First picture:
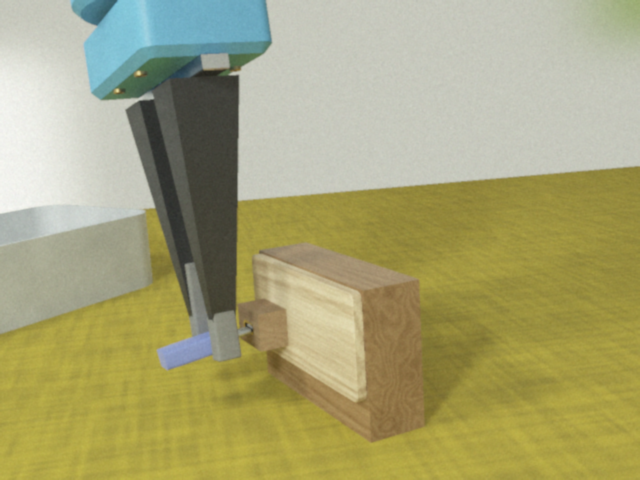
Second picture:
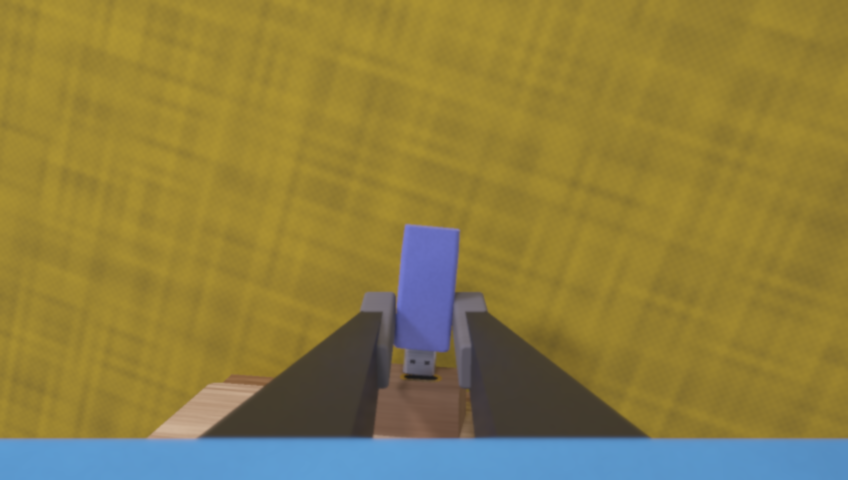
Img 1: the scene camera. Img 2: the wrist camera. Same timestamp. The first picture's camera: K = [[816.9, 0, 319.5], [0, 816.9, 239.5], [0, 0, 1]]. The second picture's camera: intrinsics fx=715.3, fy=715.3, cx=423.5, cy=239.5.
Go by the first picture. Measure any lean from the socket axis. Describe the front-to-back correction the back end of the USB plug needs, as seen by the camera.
Leaning toward the camera
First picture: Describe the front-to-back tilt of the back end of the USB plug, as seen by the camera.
Leaning away from the camera
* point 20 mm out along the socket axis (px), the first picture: (203, 336)
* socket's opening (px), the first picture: (248, 327)
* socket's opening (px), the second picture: (420, 377)
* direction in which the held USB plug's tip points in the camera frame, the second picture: [-0.09, 0.99, 0.08]
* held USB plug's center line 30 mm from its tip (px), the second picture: (429, 257)
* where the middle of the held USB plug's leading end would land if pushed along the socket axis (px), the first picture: (249, 329)
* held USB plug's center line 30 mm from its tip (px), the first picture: (180, 353)
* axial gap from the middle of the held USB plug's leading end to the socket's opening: 0.6 mm
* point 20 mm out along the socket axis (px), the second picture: (420, 302)
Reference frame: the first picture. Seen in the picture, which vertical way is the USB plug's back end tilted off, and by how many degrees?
Down, 7°
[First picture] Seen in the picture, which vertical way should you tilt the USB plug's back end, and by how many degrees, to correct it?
Up, 7°
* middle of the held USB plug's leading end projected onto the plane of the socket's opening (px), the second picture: (418, 375)
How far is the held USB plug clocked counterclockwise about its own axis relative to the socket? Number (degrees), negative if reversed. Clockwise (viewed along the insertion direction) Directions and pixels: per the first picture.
10
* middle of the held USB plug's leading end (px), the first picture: (248, 329)
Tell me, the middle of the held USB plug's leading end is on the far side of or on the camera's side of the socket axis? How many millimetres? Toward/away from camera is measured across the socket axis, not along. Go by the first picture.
camera's side, 0.4 mm
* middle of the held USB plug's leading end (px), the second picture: (418, 373)
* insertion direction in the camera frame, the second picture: [0.00, 0.98, 0.22]
